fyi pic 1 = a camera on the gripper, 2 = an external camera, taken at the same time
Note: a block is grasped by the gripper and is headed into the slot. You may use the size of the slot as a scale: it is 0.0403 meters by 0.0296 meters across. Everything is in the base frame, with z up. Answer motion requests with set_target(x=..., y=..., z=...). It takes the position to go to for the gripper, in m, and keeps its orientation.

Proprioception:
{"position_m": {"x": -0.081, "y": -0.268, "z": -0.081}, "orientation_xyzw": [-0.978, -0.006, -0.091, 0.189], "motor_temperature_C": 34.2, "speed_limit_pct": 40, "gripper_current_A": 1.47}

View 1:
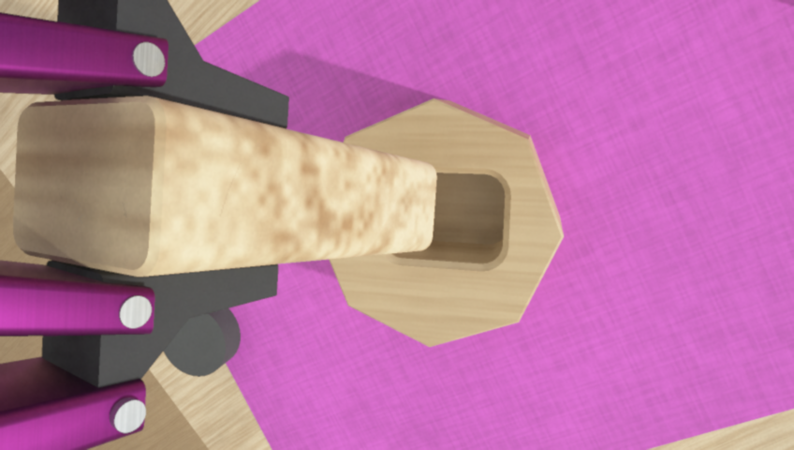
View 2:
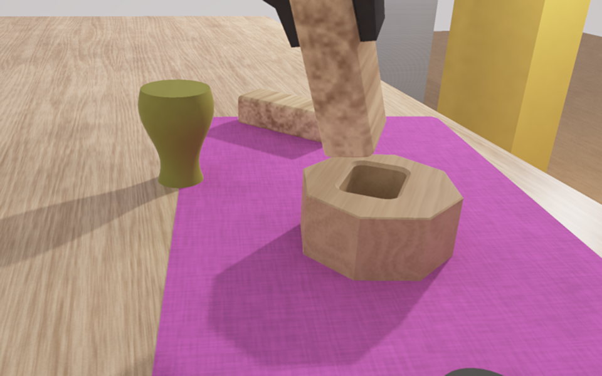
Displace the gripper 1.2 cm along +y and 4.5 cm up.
set_target(x=-0.081, y=-0.256, z=-0.036)
